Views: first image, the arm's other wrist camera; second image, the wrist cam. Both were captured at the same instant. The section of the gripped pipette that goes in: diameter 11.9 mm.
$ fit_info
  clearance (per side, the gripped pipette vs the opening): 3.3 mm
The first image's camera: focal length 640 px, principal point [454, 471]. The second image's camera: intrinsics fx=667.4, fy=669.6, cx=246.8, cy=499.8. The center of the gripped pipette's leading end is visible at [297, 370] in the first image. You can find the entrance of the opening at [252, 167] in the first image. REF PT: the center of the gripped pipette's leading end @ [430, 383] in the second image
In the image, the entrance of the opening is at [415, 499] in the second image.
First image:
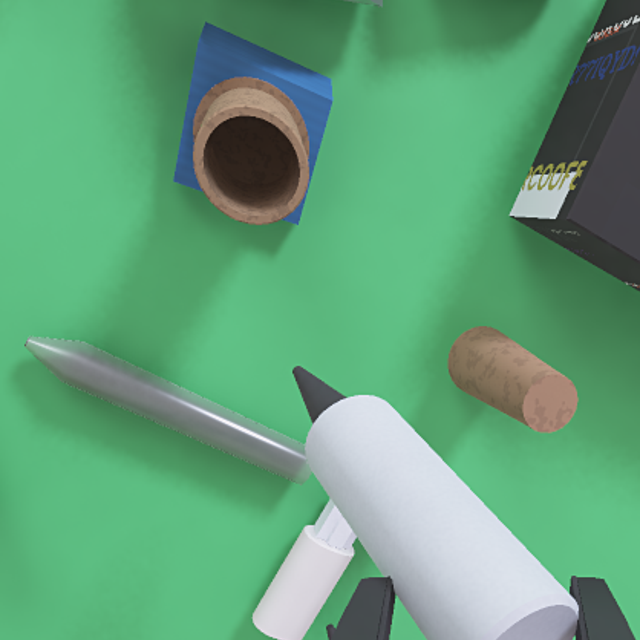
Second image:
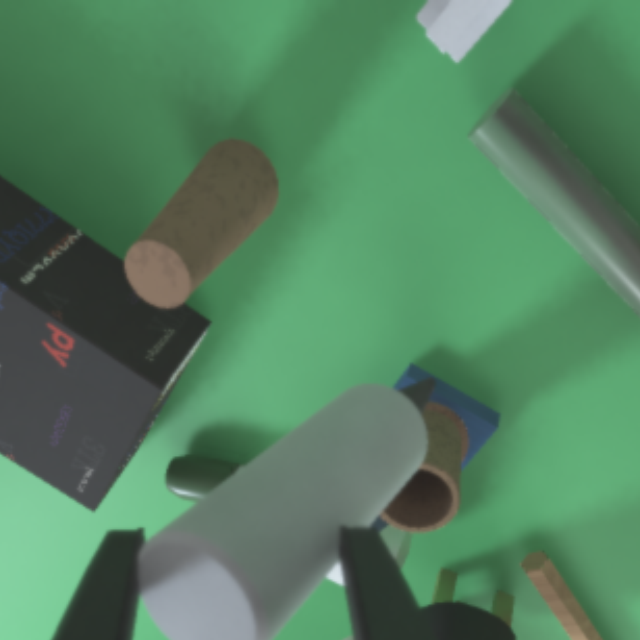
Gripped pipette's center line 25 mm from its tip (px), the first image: [343, 427]
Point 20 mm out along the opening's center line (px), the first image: [252, 191]
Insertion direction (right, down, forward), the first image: [-0.25, -0.57, 0.78]
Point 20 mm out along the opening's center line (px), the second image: [410, 545]
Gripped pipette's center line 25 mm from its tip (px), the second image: [385, 425]
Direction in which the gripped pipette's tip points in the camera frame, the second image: [0.53, -0.44, 0.73]
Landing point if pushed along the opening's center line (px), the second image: [433, 358]
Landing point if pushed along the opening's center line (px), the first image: [294, 344]

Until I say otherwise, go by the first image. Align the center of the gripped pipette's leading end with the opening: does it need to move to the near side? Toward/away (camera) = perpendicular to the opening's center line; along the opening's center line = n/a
Yes

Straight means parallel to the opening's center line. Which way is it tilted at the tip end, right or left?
left

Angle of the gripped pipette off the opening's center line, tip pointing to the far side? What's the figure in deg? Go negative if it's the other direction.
-1

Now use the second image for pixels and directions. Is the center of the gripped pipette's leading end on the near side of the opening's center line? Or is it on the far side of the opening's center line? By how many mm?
Near side, 38.7 mm

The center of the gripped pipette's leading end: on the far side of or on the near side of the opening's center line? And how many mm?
Near side, 38.7 mm
